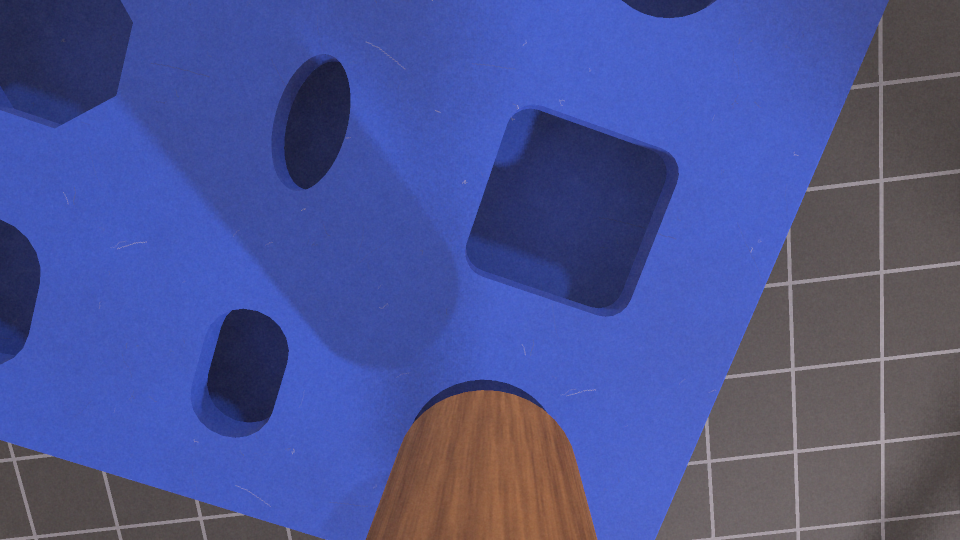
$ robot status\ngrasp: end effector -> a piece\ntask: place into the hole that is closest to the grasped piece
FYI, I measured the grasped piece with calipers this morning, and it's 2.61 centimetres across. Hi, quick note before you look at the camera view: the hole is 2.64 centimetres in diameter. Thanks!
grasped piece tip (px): (486, 477)
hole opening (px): (483, 452)
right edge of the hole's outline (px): (559, 451)
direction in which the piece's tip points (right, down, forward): [0.03, -0.16, 0.99]
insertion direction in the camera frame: [0.00, -0.17, 0.99]
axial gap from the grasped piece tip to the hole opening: 16.9 mm
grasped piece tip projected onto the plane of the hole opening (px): (485, 425)
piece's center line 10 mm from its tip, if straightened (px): (486, 518)
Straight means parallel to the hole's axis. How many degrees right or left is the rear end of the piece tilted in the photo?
2° left.
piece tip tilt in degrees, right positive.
2
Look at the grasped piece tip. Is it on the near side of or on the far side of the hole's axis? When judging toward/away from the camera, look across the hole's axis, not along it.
near side
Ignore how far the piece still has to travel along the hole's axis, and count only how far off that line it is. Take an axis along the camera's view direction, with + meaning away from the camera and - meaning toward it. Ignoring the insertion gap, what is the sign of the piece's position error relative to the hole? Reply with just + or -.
-
